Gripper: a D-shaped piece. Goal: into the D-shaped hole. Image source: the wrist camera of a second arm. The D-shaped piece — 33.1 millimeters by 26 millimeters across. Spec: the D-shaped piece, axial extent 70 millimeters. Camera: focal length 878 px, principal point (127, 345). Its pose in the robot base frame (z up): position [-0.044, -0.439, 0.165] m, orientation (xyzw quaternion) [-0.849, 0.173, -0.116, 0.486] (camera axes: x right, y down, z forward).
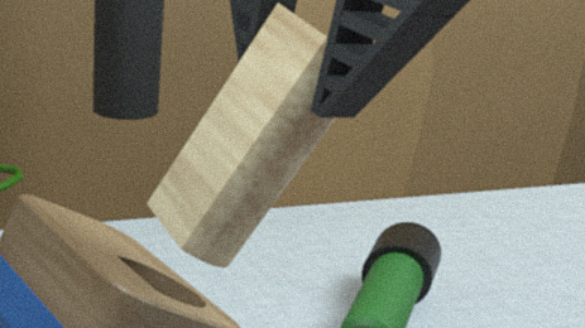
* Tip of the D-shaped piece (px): (185, 235)
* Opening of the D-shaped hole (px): (159, 281)
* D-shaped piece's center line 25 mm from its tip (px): (231, 168)
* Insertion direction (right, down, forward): [-0.45, 0.86, 0.26]
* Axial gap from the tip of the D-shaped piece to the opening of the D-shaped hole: 16.5 mm
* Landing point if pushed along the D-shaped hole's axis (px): (161, 281)
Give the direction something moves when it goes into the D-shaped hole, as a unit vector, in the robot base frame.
[-0.47, -0.02, -0.88]
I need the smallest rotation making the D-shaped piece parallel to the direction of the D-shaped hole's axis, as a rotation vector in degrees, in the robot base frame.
[-9, -1, 5]
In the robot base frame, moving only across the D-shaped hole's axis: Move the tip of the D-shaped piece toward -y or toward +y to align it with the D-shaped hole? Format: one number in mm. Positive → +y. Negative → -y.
-1.0
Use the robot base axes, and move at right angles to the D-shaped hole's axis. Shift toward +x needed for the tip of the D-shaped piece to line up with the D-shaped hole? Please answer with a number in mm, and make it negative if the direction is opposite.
-1.3
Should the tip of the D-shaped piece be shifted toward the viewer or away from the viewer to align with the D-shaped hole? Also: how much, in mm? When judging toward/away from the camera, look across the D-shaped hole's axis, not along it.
Unclear from this view: probably between 10.0 mm toward and 0.0 mm. I'd look again from closer, or from another side.
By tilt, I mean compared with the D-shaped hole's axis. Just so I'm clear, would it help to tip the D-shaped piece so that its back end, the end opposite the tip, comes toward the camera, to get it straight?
No
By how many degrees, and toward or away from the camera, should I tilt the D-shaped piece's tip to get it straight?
8 degrees, toward the camera.
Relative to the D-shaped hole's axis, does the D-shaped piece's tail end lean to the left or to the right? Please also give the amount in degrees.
Right, 7°
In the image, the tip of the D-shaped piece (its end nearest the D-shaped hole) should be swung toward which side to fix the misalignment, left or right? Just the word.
right
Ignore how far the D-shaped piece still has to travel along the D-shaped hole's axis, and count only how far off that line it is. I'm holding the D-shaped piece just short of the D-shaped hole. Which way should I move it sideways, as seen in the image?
Left.
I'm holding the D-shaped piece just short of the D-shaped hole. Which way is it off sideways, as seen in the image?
Right.
